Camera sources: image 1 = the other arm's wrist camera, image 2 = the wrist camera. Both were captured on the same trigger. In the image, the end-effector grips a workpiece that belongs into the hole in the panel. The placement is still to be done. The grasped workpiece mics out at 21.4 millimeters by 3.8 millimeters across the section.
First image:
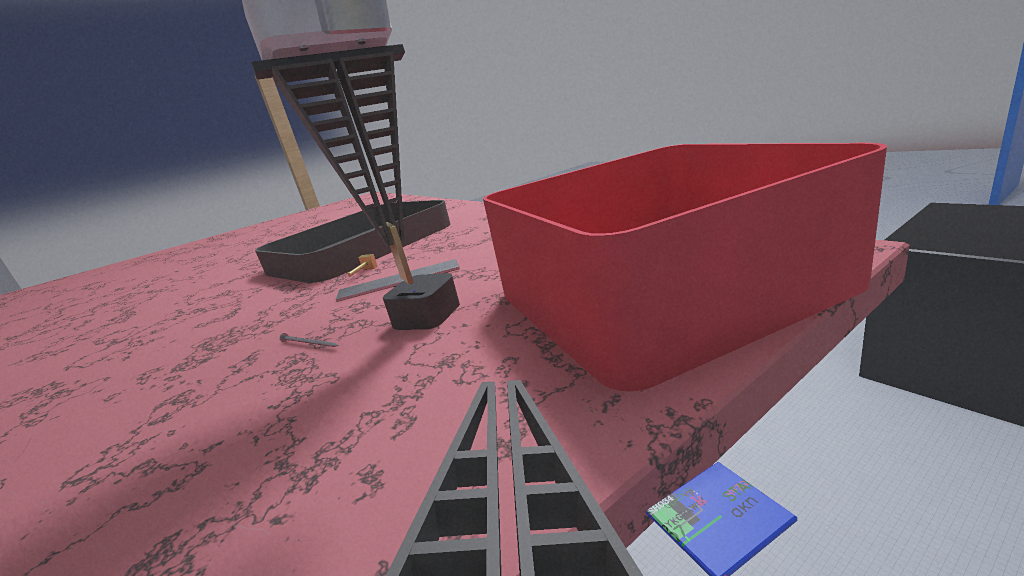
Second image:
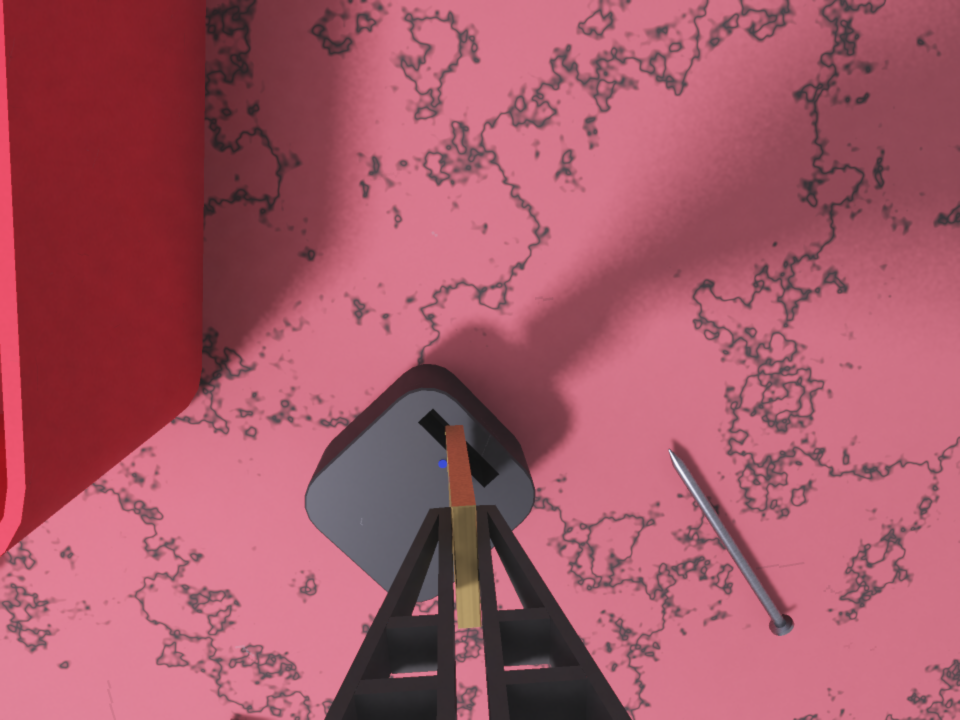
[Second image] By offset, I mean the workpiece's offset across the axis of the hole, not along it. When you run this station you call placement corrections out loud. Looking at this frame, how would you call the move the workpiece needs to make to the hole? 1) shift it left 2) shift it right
2
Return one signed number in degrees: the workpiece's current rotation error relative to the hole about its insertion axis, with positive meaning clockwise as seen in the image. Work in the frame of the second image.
41
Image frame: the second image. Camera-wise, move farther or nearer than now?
Nearer
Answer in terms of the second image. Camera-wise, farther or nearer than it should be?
Farther
